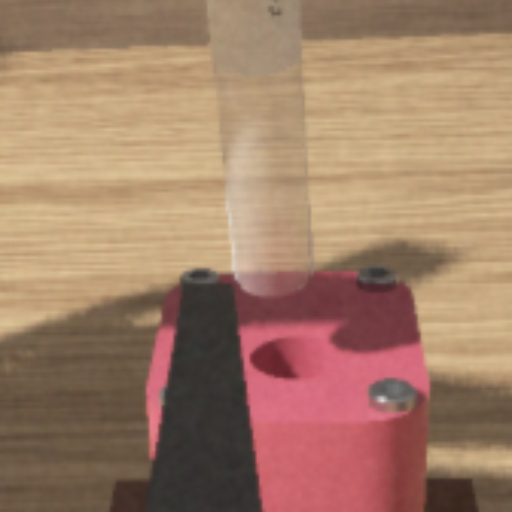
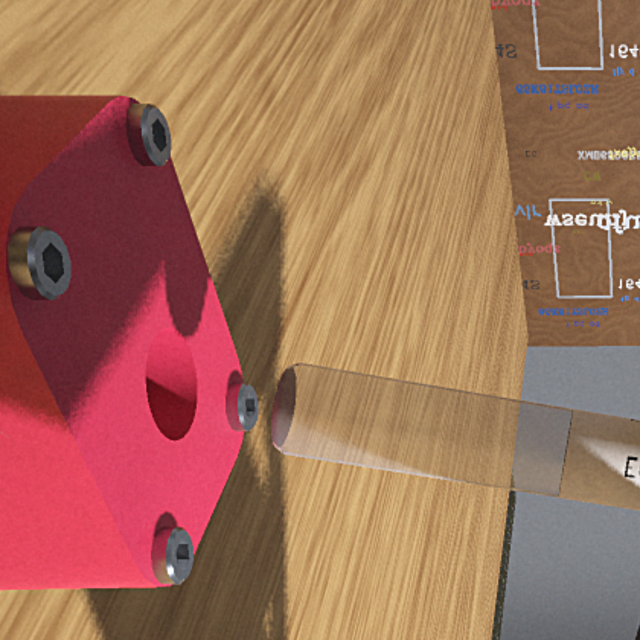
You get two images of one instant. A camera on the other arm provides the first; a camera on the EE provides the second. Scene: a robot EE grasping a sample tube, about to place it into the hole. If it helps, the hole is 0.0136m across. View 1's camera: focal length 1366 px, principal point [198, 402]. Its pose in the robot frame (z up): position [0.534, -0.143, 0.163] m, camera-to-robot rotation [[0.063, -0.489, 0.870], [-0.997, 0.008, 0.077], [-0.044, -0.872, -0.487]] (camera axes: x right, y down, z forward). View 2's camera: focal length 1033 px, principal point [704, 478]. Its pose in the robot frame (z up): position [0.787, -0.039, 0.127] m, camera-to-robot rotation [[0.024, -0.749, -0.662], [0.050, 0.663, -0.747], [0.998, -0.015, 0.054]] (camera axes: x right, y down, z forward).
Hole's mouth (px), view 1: [296, 357]
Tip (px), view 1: [274, 276]
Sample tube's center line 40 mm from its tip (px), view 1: [253, 7]
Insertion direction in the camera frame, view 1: [0.04, 0.87, 0.49]
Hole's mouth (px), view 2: [173, 384]
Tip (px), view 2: [284, 407]
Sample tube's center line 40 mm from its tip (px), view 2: [614, 461]
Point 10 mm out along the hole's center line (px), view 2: [258, 383]
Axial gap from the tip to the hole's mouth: 14 mm
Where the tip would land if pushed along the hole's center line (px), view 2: [168, 408]
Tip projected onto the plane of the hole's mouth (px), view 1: [275, 361]
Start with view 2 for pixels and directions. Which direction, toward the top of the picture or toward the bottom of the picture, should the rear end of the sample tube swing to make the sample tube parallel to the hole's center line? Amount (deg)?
Up, 11°
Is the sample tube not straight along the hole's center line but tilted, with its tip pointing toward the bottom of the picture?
No
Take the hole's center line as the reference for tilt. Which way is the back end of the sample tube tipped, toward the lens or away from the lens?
Away from the lens
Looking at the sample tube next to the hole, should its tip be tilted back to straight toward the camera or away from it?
Its tip should be tilted back away from the camera.
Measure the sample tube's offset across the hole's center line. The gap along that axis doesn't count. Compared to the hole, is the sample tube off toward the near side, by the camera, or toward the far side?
Toward the near side, 2 mm.
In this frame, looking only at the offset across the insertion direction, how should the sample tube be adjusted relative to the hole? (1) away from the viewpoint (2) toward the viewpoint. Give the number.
1
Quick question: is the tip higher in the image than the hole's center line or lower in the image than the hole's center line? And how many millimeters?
Lower, 3 mm
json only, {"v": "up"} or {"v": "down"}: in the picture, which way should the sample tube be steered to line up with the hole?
{"v": "up"}
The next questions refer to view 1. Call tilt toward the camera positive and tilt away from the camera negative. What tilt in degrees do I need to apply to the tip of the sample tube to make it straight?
+11°
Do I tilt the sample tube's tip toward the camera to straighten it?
Yes.
